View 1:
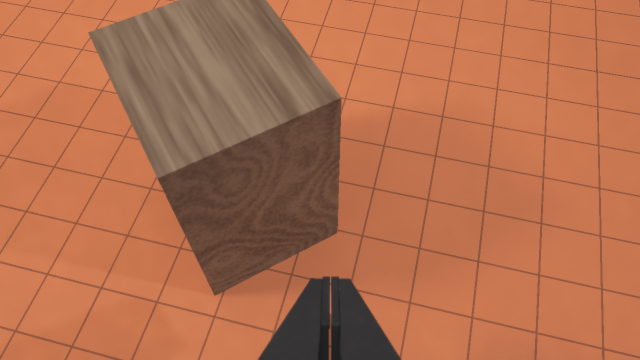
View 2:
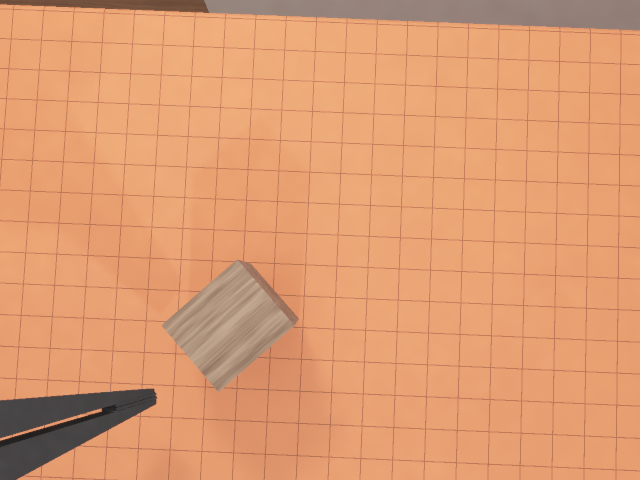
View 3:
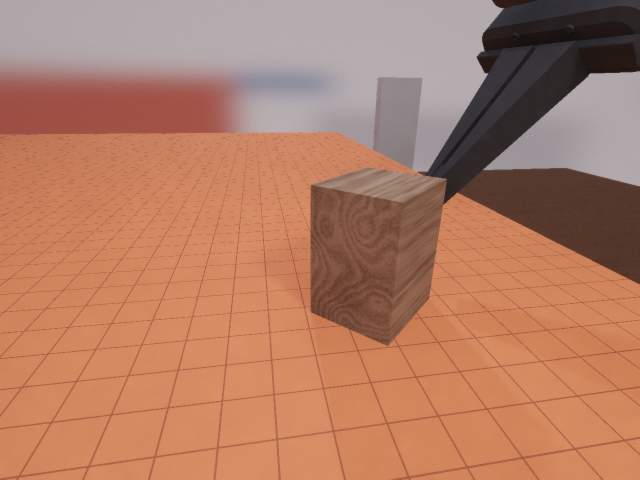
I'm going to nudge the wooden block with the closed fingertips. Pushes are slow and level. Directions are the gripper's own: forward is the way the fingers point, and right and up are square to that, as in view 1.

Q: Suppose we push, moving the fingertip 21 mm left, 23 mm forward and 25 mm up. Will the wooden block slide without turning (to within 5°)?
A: Yes
